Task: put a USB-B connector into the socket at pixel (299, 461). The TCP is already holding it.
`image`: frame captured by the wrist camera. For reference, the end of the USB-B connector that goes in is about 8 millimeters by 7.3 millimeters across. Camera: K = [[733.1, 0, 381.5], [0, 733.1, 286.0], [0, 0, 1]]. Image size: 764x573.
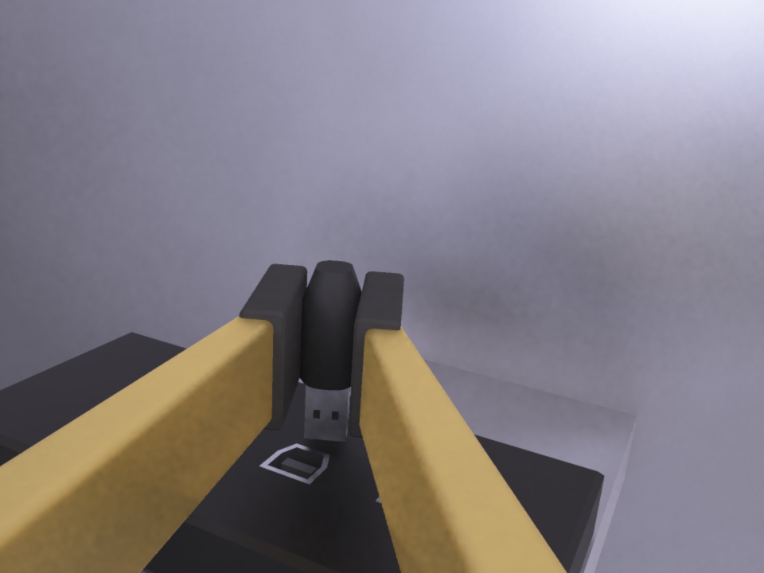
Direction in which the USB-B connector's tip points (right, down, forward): [-0.06, 0.94, 0.33]
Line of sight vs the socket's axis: 57°
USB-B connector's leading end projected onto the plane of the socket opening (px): x=326, y=439
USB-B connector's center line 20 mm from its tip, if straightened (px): x=331, y=337
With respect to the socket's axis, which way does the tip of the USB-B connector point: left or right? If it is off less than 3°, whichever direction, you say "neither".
neither
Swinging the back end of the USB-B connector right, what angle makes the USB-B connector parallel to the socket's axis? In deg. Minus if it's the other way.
0
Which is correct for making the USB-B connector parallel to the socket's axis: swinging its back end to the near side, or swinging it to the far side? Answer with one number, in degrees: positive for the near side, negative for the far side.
0
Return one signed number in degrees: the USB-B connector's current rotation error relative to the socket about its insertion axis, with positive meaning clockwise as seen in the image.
-23
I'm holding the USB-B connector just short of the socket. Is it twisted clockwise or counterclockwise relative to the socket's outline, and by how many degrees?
Counterclockwise, 23 degrees.
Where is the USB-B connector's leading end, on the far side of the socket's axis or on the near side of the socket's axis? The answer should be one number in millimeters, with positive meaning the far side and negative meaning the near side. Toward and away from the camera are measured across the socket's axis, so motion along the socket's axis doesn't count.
8.1
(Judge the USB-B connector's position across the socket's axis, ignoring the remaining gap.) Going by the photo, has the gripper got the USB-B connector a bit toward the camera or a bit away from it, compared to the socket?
A bit away from the camera, 8.1 mm.
